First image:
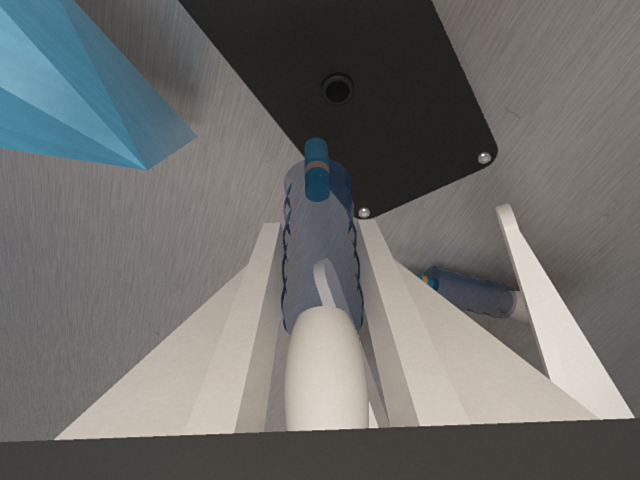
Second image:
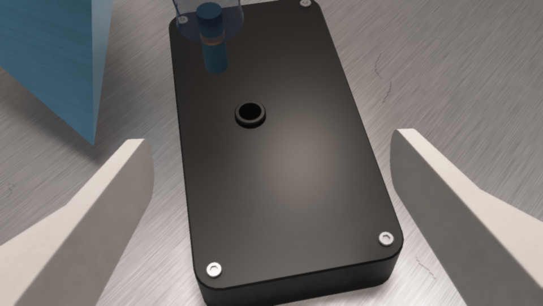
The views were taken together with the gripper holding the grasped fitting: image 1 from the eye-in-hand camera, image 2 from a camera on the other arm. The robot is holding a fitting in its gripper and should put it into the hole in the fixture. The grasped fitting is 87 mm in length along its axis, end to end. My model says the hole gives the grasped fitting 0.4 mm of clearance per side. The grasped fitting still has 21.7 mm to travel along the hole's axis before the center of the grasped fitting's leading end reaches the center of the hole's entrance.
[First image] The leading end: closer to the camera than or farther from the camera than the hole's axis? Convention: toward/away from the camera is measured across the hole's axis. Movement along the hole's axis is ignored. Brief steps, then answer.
The first image: leading end at [315, 146], hole at [337, 91]
The second image: leading end at [216, 65], hole at [250, 111]
Let g be the gap along the axis, d the offset away from the first image's camera, and s the offset to the right in the first image
s ≈ -7.3 mm
In the first image it looks 13.9 mm out along the axis: 0.51 g + 0.86 d + 0.04 s = 13.9
In the second image it looks 13.5 mm out along the axis: 0.65 g - 0.71 d - 0.29 s = 13.5
Solving: g = 21.6 mm, d = 3.7 mm
Answer: Farther
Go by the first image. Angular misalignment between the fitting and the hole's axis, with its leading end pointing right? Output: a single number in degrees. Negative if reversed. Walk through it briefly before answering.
Leading end at [315, 146]
50 mm back along its center line: [321, 287]
If it were straight, that would be at [321, 288]
The difference has a component of 0.6 px right
At about 4.74 px/mm, that's 0.6 / 4.74 = 0.1 mm
Its tail end leans asin(0.1 / 50) = 0° that way
Answer: 0
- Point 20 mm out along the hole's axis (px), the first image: [341, 129]
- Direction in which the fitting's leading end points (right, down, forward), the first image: [-0.03, -0.72, 0.70]
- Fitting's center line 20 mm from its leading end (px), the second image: [208, 8]
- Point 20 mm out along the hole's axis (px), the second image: [246, 66]
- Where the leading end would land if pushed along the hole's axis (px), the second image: [224, 115]
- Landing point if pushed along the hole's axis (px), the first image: [314, 104]
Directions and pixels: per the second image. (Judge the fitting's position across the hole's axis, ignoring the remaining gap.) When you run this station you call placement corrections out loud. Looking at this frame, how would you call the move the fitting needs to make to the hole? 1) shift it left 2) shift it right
2
